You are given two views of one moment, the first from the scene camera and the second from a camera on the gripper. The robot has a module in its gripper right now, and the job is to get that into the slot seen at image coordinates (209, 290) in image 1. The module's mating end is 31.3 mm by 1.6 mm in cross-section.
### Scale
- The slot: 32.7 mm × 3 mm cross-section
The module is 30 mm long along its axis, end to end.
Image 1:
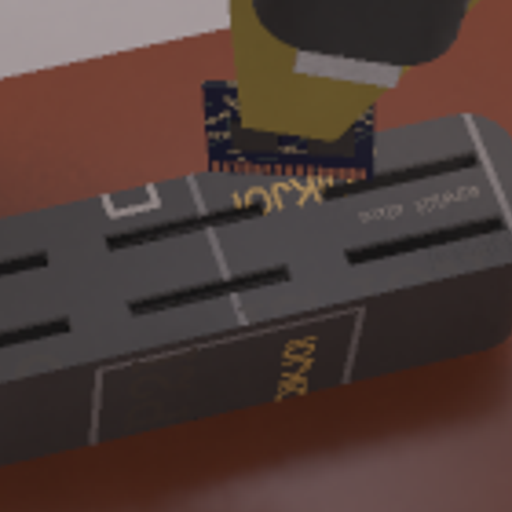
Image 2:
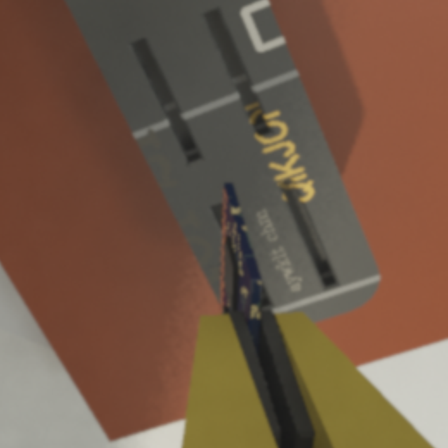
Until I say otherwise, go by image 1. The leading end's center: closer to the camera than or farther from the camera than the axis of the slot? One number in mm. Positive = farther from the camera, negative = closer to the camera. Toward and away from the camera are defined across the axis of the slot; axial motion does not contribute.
7
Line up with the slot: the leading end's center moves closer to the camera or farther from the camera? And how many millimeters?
7 mm closer
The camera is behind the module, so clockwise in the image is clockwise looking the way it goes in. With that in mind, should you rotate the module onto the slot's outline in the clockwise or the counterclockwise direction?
Rotate it in the counterclockwise direction.
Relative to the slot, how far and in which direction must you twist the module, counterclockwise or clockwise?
Twist it 23° counterclockwise.
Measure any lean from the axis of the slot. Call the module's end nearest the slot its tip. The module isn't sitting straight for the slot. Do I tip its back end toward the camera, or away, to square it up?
Away
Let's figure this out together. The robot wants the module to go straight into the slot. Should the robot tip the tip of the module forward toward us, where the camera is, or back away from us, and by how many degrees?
Forward toward us, 3 degrees.
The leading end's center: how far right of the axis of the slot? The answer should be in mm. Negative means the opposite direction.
12
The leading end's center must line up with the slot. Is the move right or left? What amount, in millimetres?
12 mm left
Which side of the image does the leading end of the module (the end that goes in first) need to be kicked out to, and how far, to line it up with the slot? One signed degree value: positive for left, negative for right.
7°
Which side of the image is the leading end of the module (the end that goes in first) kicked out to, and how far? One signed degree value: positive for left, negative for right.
-7°
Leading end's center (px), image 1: [291, 173]
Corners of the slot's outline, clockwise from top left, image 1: [129, 302], [284, 265], [289, 278], [133, 314]
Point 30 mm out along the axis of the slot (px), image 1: [221, 207]
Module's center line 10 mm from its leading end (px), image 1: [290, 145]
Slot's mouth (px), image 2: [167, 104]
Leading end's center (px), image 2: [225, 257]
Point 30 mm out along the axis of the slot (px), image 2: [189, 186]
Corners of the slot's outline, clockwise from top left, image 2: [131, 45], [144, 40], [202, 160], [189, 164]
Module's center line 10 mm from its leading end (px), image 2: [233, 290]
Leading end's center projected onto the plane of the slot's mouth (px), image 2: [195, 152]
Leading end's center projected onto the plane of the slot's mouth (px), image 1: [273, 271]
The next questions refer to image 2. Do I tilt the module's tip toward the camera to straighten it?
Yes.
